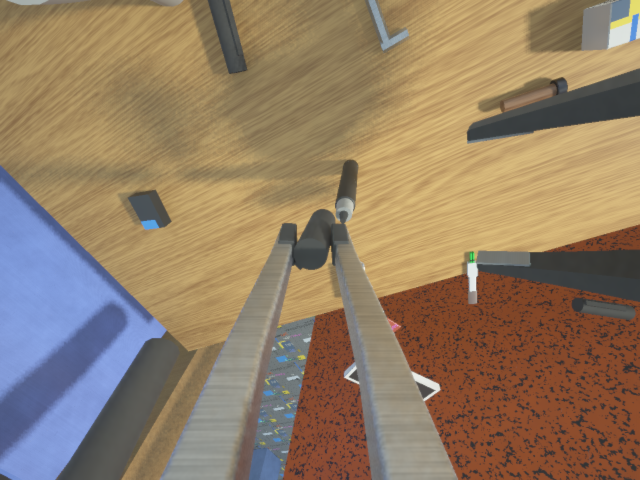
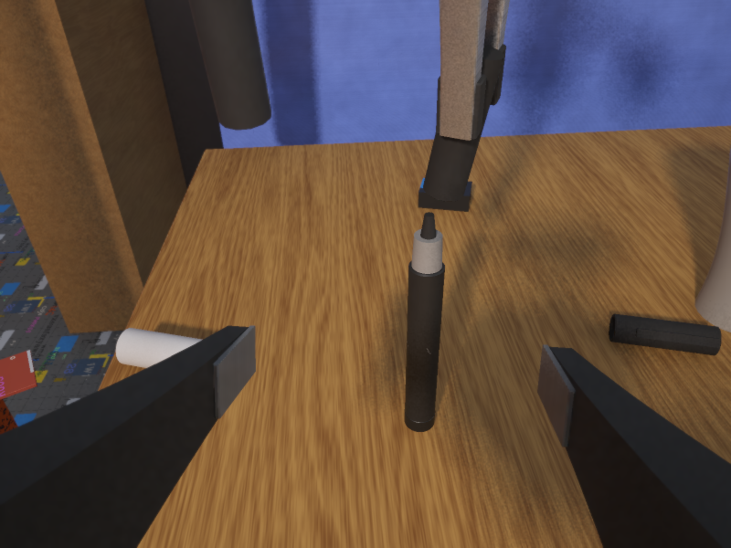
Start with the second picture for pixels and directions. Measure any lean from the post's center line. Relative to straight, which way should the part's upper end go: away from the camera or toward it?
Its upper end should go away from the camera.
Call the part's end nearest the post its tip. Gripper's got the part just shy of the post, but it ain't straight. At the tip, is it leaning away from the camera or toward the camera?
Away
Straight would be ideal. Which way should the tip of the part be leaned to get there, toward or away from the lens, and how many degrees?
Toward the lens, 4°
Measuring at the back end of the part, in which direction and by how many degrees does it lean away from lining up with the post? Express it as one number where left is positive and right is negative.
-10°
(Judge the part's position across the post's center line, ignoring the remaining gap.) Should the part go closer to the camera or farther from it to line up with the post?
Closer
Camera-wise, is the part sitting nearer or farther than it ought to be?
farther
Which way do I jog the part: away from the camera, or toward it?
toward
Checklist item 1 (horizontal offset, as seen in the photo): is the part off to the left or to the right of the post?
Right
